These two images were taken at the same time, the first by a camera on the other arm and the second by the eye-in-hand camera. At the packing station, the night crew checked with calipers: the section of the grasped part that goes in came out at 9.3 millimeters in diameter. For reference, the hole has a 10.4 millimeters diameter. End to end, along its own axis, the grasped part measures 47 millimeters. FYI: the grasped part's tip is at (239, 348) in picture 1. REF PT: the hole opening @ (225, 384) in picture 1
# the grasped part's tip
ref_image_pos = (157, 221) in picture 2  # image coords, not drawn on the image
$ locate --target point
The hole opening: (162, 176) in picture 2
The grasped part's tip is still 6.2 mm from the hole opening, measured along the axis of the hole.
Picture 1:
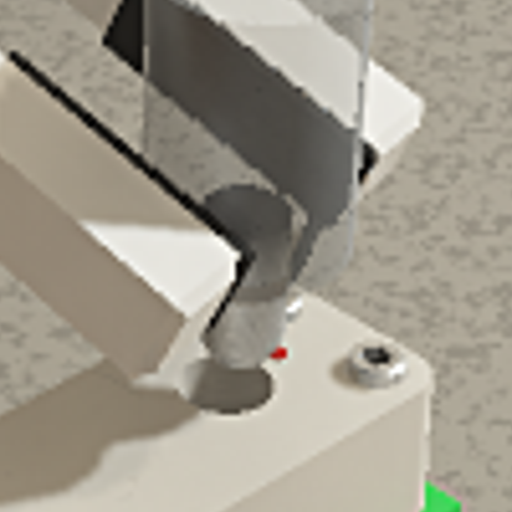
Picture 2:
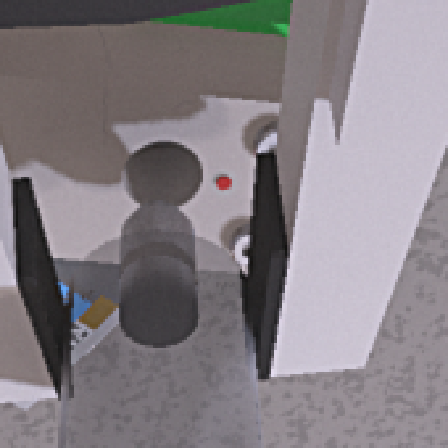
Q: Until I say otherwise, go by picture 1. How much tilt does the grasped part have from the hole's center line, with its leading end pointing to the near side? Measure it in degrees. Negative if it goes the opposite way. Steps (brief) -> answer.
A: Leading end at (239, 348)
30 mm back along its center line: (252, 111)
If it were straight, that would be at (246, 100)
The difference has a component of 9.8 px to the near side
At about 5.1 px/mm, that's 9.8 / 5.1 = 1.9 mm
Its rear end leans asin(1.9 / 30) = 4° that way, so its leading end points to the far side
Answer: -4

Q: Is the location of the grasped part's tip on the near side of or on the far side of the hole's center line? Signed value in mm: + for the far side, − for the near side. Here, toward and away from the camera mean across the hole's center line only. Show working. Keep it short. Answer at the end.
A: Picture 1: leading end at (239, 348), hole at (225, 384)
Picture 2: leading end at (157, 221), hole at (162, 176)
Let g be the gap along the axis, d the offset away from picture 1's camera, and s the offset to the right in picture 1
s ≈ 1.4 mm
In picture 1 it looks 3.7 mm out along the axis: 0.81 g + 0.59 d = 3.7
In picture 2 it looks -1.2 mm across the axis (right is positive): 0.86 d + 0.51 s = -1.2
Solving: g = 6.2 mm, d = -2.2 mm
Answer: -2.2

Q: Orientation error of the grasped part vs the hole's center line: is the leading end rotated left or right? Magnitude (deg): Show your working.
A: Leading end at (239, 348)
30 mm back along its center line: (252, 111)
If it were straight, that would be at (246, 100)
The difference has a component of 6.3 px right
At about 10.18 px/mm, that's 6.3 / 10.18 = 0.6 mm
Its rear end leans asin(0.6 / 30) = 1° that way, so its leading end points left
Answer: 1° left
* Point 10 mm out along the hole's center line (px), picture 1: (227, 306)
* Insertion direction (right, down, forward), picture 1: [0.04, 0.90, 0.43]
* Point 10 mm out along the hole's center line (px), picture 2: (167, 223)
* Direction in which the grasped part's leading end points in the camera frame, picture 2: [0.01, -0.79, 0.61]
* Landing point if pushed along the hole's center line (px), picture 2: (155, 192)
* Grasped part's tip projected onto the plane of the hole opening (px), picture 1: (237, 397)

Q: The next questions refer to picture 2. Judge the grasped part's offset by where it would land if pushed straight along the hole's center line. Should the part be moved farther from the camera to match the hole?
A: No

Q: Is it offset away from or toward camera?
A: Away
